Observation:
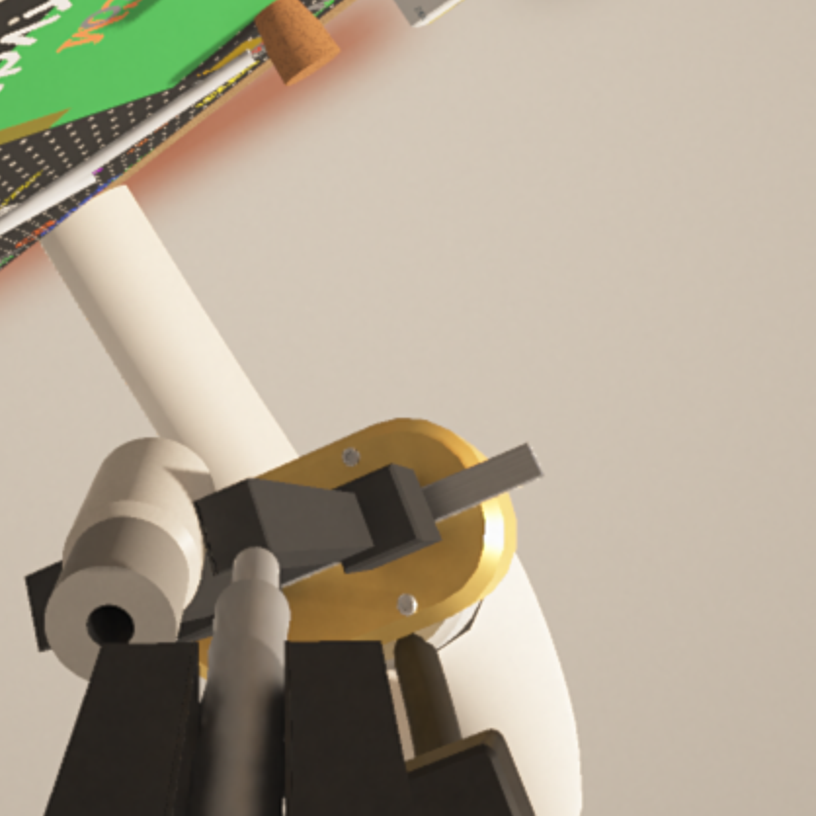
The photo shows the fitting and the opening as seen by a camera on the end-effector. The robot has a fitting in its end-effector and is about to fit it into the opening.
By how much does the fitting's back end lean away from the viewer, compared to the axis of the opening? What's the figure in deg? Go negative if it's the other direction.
-6
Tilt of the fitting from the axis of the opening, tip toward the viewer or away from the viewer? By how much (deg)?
away, 6°
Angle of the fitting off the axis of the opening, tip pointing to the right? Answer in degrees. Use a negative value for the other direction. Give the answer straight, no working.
-1
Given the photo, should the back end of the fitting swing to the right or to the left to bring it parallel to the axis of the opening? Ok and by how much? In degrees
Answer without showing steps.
left, 1°
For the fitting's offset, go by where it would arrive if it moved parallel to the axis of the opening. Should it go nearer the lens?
No
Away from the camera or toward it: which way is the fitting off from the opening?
toward
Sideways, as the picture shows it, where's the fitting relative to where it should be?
Too far right
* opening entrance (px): (110, 626)
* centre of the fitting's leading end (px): (256, 566)
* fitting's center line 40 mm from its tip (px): (237, 793)
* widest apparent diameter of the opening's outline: 49 px
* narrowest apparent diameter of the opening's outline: 43 px
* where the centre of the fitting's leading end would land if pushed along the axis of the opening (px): (258, 548)
